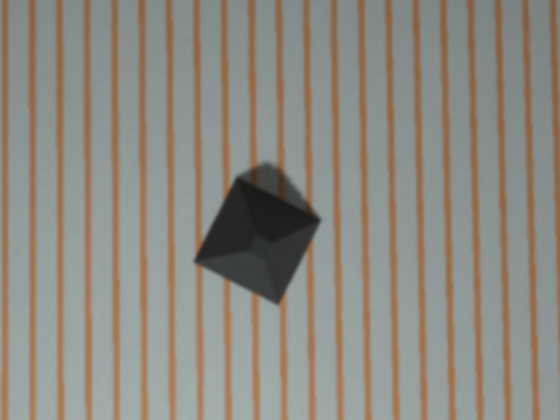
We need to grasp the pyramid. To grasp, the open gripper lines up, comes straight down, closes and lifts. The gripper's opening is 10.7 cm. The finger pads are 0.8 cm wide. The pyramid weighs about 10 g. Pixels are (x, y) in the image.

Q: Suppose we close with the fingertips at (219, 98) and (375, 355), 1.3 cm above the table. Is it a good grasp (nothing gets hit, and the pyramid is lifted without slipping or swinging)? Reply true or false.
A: false
